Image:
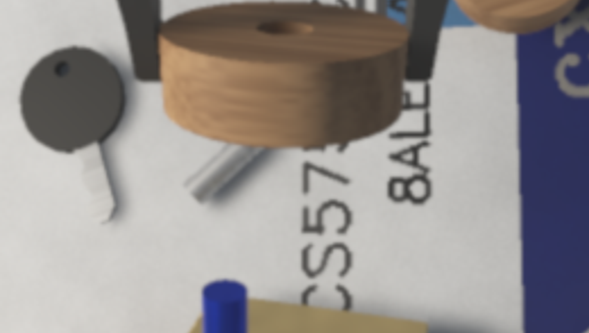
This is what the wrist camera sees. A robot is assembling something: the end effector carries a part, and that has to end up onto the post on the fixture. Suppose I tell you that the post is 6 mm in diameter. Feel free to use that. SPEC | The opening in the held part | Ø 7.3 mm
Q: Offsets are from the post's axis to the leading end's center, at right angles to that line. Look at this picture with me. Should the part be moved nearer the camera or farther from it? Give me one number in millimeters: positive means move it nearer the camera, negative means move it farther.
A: +14.3 mm
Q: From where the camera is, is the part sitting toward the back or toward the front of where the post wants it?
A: back
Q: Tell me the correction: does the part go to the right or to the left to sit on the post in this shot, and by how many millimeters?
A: To the left, 7.8 millimeters
